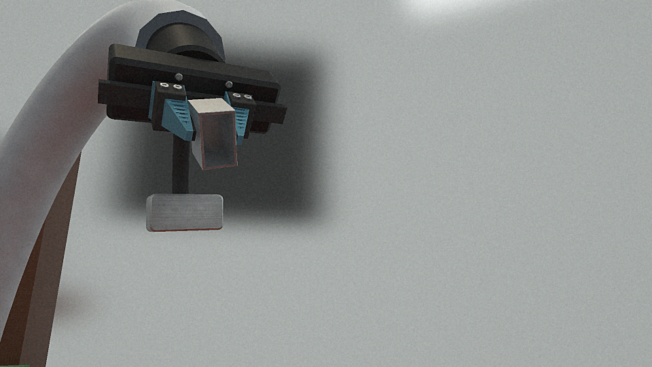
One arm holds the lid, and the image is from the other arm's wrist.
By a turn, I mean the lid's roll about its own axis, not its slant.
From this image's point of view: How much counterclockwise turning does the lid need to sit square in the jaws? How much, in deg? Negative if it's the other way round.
-11
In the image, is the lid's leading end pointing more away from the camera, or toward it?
toward
